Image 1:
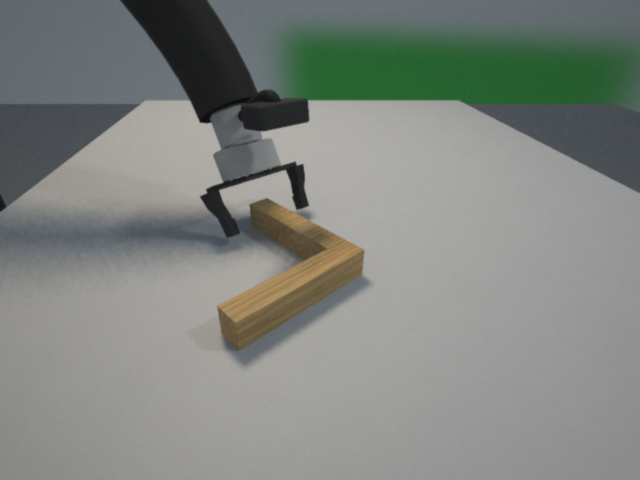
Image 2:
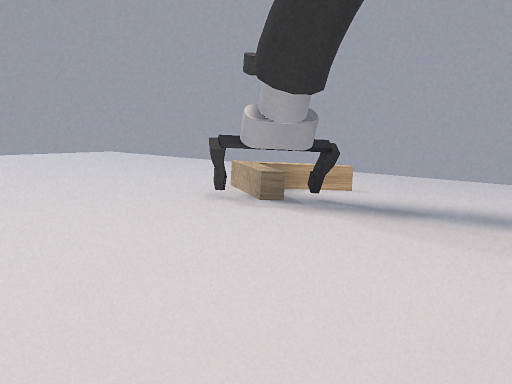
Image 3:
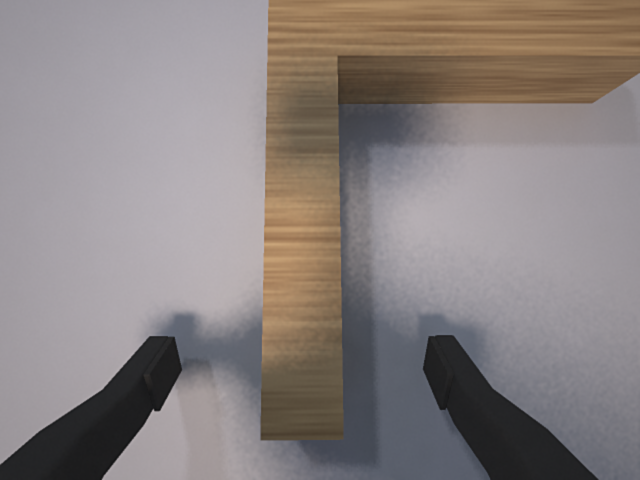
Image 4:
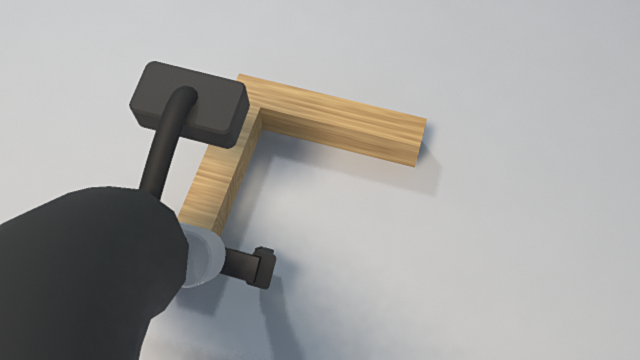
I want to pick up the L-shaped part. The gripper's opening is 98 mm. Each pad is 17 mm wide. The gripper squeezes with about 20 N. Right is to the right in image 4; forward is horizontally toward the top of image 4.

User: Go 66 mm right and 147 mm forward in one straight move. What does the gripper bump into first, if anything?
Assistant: The L-shaped part
